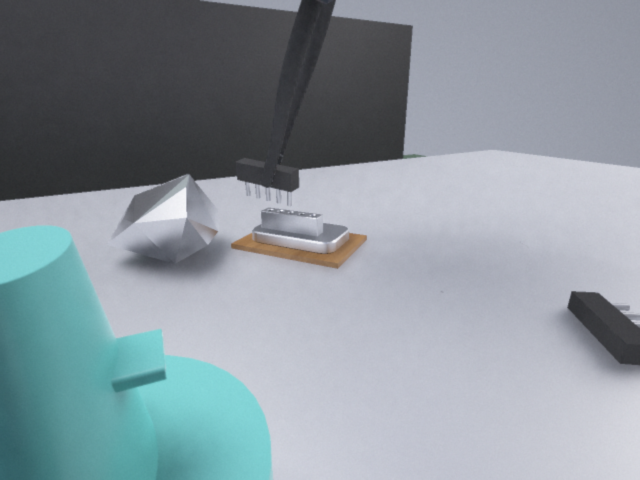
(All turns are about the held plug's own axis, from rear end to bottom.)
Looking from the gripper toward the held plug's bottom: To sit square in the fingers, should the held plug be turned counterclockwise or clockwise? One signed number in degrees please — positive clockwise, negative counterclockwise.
-20
